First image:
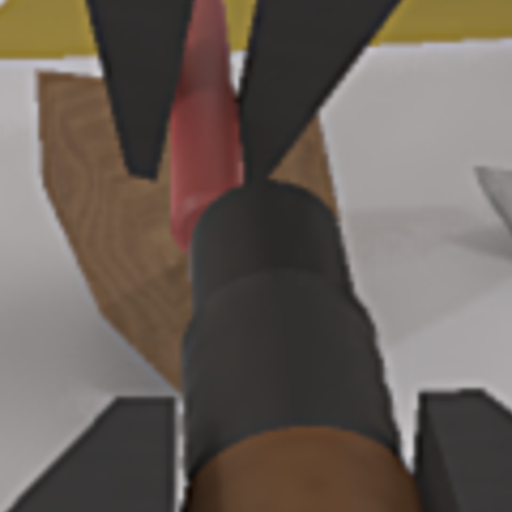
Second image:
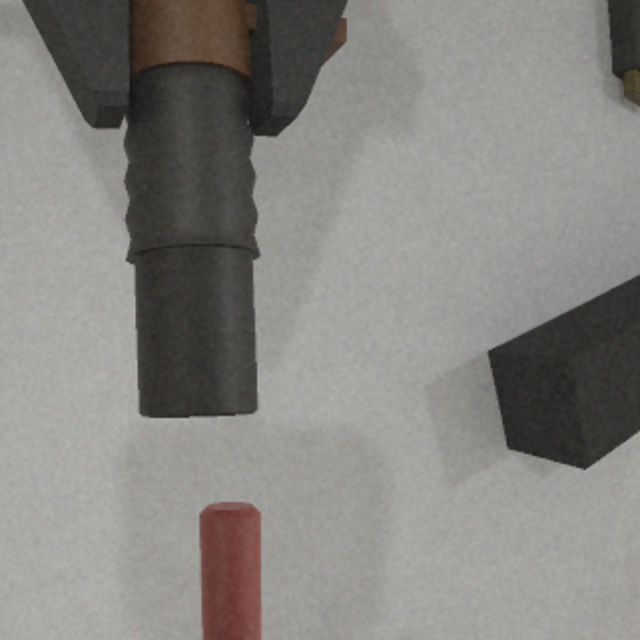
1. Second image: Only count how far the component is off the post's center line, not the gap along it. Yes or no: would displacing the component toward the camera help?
No
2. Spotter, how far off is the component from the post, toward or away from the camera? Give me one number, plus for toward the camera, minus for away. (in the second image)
+4.0 mm
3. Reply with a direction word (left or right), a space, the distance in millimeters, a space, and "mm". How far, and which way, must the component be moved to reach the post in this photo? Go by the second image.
right 2.4 mm
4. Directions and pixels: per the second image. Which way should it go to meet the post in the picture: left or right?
Right
